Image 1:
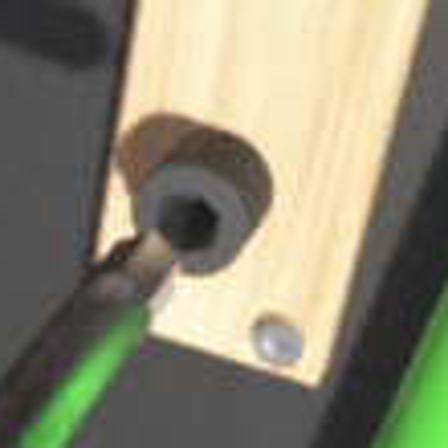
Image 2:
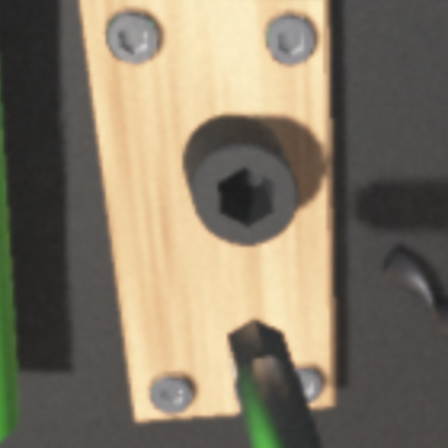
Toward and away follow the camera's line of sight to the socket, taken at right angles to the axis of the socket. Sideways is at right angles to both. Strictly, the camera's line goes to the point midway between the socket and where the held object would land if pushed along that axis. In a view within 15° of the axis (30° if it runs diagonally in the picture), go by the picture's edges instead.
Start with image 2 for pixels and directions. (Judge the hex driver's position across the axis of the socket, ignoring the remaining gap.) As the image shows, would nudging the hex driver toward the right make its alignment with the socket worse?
No

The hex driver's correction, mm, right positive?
4.9 mm

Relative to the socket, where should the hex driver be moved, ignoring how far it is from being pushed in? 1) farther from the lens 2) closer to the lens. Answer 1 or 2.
2

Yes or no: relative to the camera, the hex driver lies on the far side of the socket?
Yes
